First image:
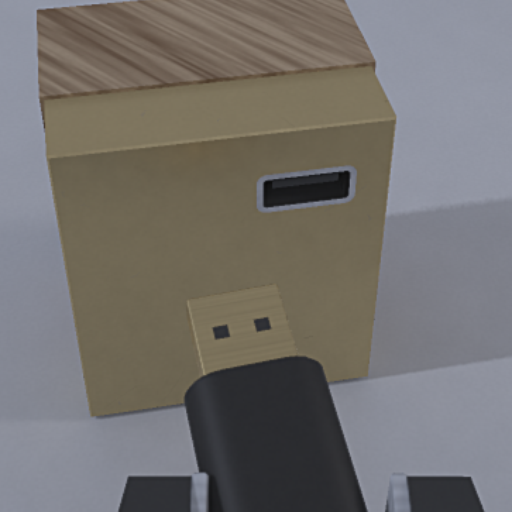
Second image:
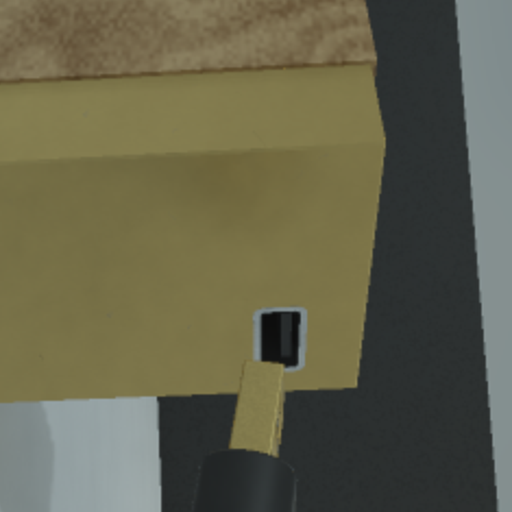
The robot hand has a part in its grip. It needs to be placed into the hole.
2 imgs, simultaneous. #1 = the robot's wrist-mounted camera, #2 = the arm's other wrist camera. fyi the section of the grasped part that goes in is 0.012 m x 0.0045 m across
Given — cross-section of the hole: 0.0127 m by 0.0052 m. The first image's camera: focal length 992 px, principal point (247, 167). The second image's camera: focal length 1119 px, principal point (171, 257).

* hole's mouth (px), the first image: (306, 189)
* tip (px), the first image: (231, 299)
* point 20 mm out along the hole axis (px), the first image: (341, 289)
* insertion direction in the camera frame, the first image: [-0.18, -0.62, 0.76]
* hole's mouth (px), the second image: (279, 340)
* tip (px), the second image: (264, 388)
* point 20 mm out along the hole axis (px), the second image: (292, 475)
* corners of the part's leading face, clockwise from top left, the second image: (244, 357), (285, 362), (283, 416), (245, 411)
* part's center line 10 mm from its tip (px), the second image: (252, 467)
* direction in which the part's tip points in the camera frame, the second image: [0.18, -0.79, 0.58]
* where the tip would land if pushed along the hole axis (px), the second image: (255, 276)
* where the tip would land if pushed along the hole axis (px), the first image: (212, 216)
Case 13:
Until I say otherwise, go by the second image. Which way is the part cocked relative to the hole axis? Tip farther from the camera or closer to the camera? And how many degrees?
closer, 3°
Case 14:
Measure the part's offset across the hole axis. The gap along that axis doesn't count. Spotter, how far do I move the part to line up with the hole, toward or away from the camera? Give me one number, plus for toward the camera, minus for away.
-13.7 mm
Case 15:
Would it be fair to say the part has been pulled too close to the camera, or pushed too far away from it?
pulled
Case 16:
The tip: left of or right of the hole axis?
left
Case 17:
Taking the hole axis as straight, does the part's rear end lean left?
yes
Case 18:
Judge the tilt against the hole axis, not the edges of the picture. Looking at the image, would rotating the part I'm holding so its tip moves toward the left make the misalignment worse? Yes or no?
No
